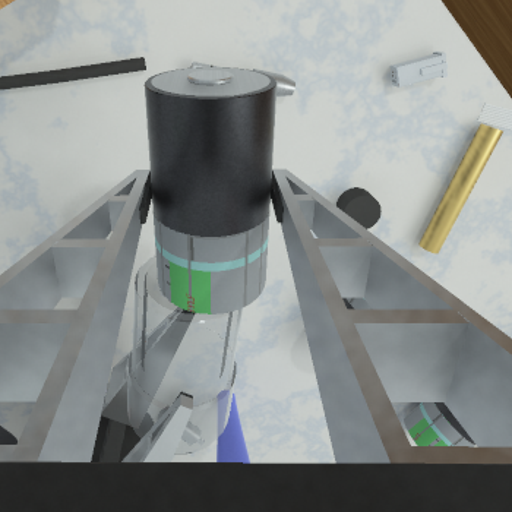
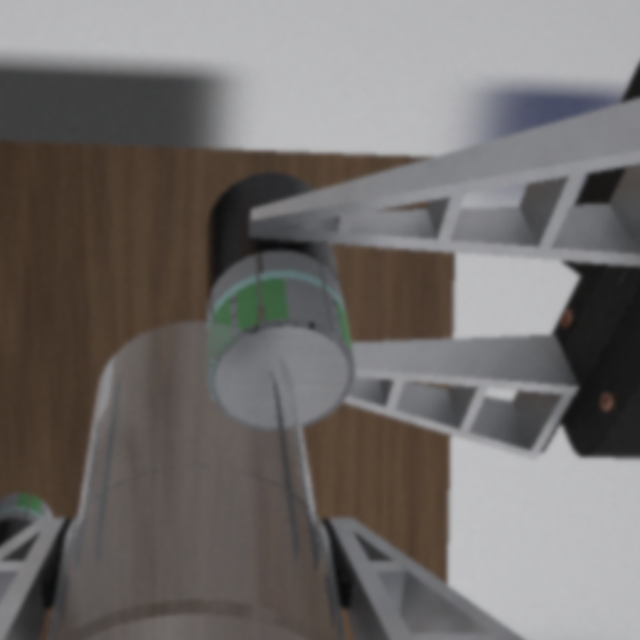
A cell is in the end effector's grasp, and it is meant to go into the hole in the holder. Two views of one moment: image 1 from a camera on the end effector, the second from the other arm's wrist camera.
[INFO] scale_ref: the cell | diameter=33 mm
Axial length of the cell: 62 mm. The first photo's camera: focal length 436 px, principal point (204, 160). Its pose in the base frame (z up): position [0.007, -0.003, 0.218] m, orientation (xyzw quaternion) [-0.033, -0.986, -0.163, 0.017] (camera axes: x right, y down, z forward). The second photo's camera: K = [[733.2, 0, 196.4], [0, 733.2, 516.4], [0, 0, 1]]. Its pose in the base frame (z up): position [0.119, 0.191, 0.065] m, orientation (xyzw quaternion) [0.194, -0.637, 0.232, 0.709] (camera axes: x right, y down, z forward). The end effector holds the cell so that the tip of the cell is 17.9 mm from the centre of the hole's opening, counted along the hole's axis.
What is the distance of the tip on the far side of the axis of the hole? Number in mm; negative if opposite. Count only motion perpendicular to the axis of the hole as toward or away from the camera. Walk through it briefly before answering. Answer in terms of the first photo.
The first photo: tip at (211, 276), hole at (190, 280)
The second photo: tip at (281, 380), hole at (196, 407)
Let g be the gap along the axis, d the offset away from the first photo's camera, and s the offset to the right in the first photo
s ≈ 6.8 mm
In the first photo it looks 1.9 mm out along the axis: 0.77 g + 0.63 d - 0.02 s = 1.9
In the second photo it looks 18.9 mm across the axis (right is positive): -1.0 d + 0.03 s = 18.9
Solving: g = 17.9 mm, d = -18.7 mm
=> -18.7
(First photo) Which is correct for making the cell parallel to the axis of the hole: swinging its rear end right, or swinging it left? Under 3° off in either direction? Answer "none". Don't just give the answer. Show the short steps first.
Tip at (211, 276)
50 mm back along its center line: (210, 121)
If it were straight, that would be at (230, 122)
The difference has a component of 19.4 px left
At about 3.84 px/mm, that's 19.4 / 3.84 = 5.1 mm
Its rear end leans asin(5.1 / 50) = 6° that way, so its tip points right
=> right
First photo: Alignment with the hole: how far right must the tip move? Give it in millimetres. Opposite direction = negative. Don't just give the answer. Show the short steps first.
Tip at (211, 276), hole at (190, 280)
Gap along the axis ≈ 17.9 mm
Pushed straight in, it lands at (206, 320)
Its miss has a component of 19.7 px right
Scale that way ≈ 2.91 px/mm
Offset = 19.7 / 2.91 = 6.8 mm
=> -6.8
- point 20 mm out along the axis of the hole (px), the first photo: (195, 234)
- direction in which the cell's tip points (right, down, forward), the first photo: [0.01, 0.91, 0.41]
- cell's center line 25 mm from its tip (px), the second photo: (274, 311)
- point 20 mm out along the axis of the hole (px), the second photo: (196, 351)
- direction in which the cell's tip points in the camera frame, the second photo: [0.00, 0.79, -0.61]
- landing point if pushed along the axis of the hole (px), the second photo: (288, 431)
